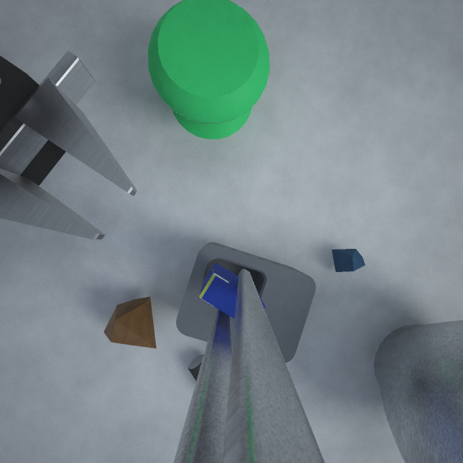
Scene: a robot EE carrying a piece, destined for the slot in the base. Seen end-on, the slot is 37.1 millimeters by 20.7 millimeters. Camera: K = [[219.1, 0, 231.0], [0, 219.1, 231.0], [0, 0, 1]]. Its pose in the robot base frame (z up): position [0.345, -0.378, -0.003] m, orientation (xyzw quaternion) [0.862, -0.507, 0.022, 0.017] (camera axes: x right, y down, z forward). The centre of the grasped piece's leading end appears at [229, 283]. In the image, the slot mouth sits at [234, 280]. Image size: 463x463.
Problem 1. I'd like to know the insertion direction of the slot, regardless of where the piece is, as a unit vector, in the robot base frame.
[0.00, 0.00, -1.00]

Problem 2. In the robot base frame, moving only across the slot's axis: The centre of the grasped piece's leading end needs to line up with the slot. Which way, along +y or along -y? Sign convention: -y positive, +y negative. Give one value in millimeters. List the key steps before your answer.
Move right ≈ 3.3 mm, along [0.49, -0.87, 0.00]
Move down in the image ≈ 0.0 mm, along [-0.87, -0.49, 0.00]
y: 3.3 × -0.87 + 0.0 × -0.49 = -2.9 mm
Answer: 2.9

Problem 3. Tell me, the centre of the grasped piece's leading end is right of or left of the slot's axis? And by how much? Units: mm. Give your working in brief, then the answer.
Leading end at [229, 283], slot at [234, 280]
Gap along the axis ≈ 6.3 mm
Pushed straight in, it lands at [229, 281]
Its miss has a component of 5.1 px left
Scale that way ≈ 1.55 px/mm
Offset = 5.1 / 1.55 = 3.3 mm
Answer: 3.3 mm left

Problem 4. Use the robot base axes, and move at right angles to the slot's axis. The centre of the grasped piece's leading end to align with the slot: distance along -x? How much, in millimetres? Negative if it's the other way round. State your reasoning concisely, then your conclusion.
Move right ≈ 3.3 mm, along [0.49, -0.87, 0.00]
Move down in the image ≈ 0.0 mm, along [-0.87, -0.49, 0.00]
x: 3.3 × 0.49 + 0.0 × -0.87 = 1.6 mm
Answer: -1.6

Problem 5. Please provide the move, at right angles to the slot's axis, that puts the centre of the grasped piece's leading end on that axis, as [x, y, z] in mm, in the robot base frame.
[1.6, -2.8, 0.0]

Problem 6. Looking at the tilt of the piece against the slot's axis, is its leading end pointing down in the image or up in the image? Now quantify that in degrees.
0 degrees

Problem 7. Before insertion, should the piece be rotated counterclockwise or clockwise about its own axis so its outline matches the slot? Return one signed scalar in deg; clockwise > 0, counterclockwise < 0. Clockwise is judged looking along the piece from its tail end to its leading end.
-14

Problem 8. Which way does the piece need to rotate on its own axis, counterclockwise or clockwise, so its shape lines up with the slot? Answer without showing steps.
counterclockwise

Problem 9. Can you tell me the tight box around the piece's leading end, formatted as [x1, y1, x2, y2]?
[204, 262, 255, 304]

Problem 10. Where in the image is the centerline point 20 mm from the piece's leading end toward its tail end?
[231, 293]

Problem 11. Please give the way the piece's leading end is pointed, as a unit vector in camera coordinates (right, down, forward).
[-0.04, -0.01, 1.00]

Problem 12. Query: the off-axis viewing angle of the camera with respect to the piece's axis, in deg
14

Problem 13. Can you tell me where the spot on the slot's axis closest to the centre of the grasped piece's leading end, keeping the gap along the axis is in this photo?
[235, 283]
